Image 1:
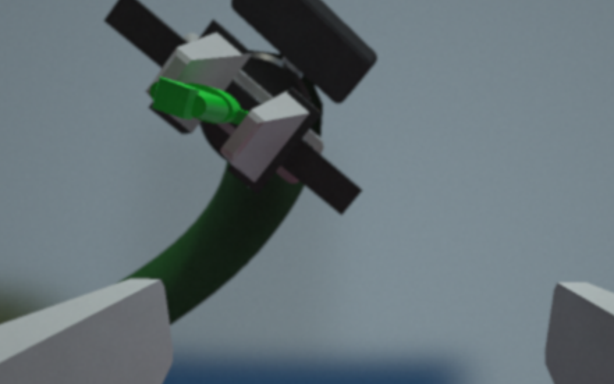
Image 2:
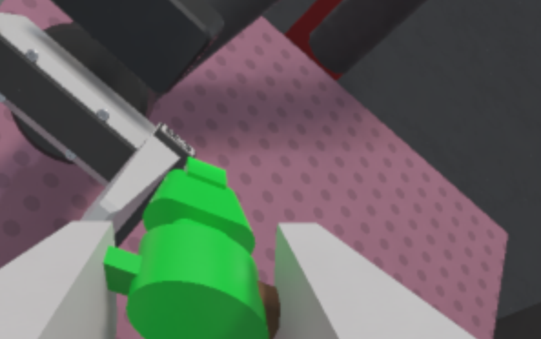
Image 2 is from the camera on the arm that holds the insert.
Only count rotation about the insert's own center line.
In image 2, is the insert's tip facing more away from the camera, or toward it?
away
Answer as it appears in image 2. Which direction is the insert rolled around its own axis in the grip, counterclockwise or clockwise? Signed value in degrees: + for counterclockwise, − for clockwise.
-21
